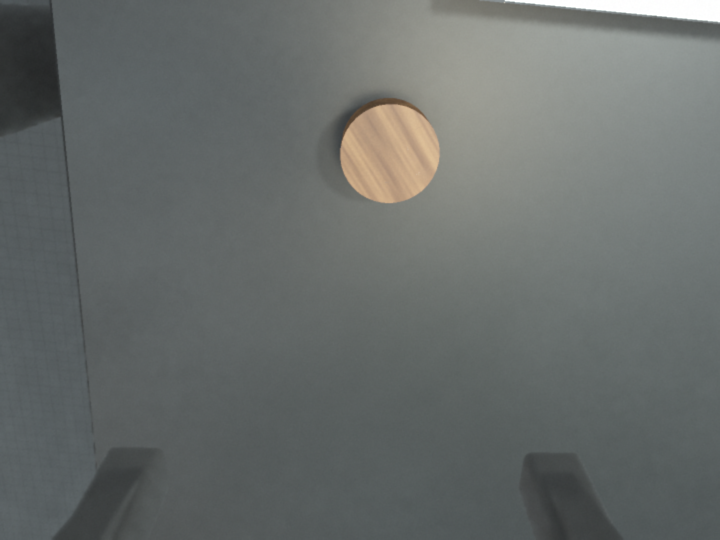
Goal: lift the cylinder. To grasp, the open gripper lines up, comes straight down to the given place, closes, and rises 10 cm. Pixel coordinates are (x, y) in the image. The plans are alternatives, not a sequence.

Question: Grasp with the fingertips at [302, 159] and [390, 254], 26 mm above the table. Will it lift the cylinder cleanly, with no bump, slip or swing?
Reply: No.

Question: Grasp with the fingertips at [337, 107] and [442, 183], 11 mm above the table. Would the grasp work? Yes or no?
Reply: Yes

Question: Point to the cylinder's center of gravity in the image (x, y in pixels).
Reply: [388, 150]

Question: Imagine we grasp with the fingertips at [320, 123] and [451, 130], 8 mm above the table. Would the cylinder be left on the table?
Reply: No.

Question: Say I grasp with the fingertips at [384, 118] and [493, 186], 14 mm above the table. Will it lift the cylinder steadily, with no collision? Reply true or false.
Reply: false

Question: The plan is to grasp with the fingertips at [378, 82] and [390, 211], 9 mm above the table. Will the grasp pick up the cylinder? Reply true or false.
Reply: true

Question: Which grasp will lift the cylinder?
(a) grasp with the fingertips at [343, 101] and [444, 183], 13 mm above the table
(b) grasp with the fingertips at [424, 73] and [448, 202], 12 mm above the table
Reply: (a)

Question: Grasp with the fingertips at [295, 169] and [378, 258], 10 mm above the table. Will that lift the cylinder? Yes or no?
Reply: No

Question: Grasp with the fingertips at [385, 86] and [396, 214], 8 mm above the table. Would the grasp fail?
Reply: No.

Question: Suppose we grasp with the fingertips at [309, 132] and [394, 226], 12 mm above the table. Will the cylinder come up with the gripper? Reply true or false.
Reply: false
